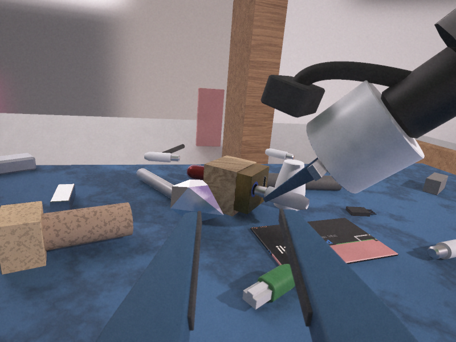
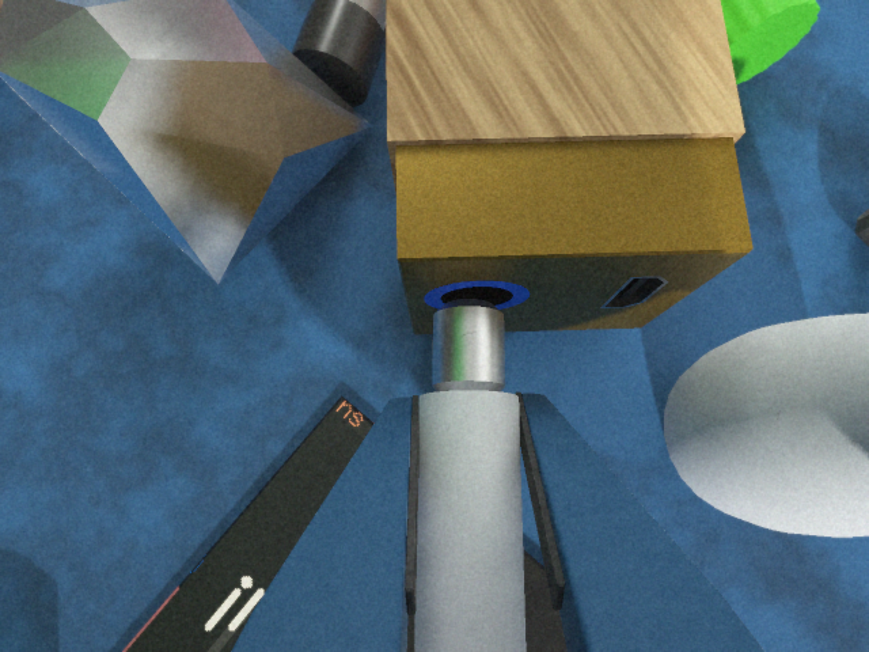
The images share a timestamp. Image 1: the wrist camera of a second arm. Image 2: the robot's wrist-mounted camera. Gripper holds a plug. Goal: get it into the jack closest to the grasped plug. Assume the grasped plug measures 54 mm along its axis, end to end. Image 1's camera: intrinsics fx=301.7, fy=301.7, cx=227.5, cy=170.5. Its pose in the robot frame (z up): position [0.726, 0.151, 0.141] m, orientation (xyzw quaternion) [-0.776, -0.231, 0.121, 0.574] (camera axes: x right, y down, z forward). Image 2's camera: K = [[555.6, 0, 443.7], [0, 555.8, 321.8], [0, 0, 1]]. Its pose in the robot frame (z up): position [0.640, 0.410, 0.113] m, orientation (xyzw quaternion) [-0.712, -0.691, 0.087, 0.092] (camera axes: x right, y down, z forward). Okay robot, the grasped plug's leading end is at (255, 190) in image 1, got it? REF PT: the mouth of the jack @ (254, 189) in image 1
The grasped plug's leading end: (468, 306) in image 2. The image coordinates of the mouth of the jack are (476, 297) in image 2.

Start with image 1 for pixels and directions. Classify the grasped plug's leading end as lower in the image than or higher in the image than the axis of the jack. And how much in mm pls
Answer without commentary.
lower, 0.5 mm

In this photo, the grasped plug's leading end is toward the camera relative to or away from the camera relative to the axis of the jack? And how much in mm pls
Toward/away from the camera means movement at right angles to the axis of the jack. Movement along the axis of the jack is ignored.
toward, 1.2 mm

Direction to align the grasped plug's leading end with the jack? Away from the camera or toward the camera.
away

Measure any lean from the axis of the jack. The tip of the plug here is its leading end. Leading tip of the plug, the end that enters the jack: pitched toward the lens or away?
Away

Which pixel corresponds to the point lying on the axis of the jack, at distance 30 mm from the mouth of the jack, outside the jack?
(282, 197)

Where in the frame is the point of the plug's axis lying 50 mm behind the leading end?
(303, 203)

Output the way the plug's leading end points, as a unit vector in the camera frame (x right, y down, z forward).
[-0.85, -0.21, 0.49]

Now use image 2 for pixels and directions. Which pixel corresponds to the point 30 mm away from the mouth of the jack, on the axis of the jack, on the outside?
(486, 501)

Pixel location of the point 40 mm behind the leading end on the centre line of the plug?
(469, 591)

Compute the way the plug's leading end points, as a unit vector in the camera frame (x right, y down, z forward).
[0.01, -0.96, 0.27]

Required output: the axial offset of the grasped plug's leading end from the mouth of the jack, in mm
1.4 mm

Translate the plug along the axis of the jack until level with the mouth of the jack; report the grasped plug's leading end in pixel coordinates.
(468, 297)

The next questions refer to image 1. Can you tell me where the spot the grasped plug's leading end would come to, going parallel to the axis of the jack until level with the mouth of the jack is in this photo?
(254, 189)
